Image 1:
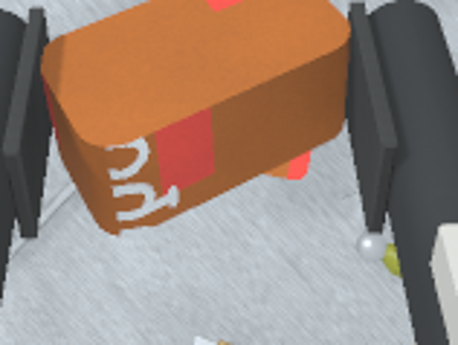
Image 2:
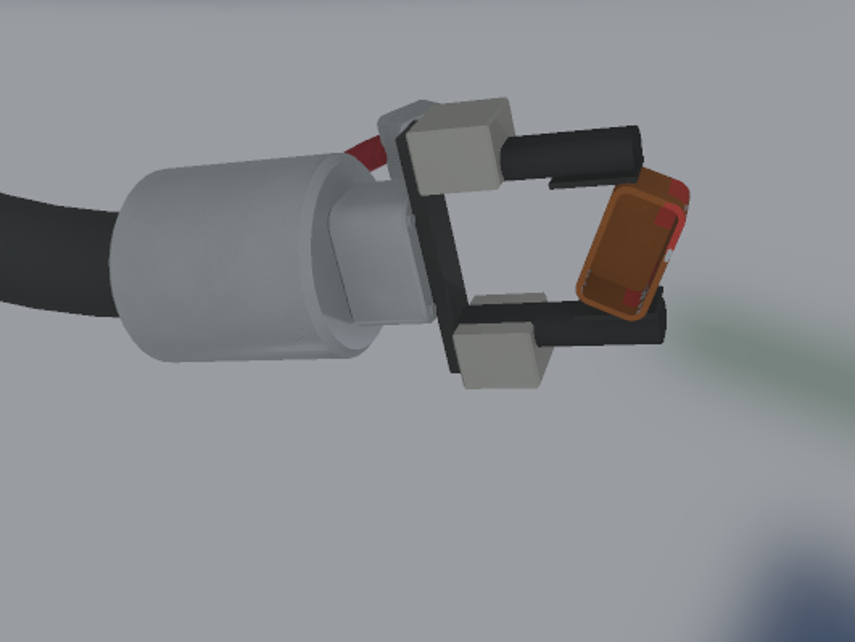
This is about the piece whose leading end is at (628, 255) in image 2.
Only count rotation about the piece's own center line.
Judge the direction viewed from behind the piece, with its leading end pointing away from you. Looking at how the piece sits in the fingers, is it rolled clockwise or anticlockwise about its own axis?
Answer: Anticlockwise

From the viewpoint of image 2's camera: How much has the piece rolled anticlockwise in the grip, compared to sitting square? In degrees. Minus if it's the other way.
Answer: -28

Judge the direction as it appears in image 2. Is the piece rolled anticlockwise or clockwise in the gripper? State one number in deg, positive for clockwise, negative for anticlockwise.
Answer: 28

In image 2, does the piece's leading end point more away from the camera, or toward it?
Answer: Toward

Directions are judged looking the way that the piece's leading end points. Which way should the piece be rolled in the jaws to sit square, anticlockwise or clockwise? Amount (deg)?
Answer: Clockwise, 28°

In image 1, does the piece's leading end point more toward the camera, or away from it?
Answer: Away
